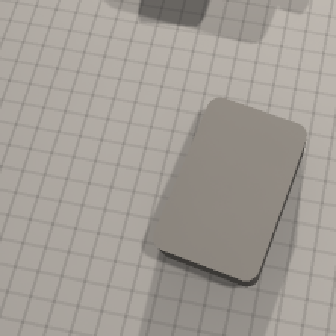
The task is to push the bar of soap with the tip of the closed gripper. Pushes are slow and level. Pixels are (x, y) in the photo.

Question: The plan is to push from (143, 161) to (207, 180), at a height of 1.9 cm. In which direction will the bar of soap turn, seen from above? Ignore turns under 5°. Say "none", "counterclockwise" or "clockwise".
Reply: none
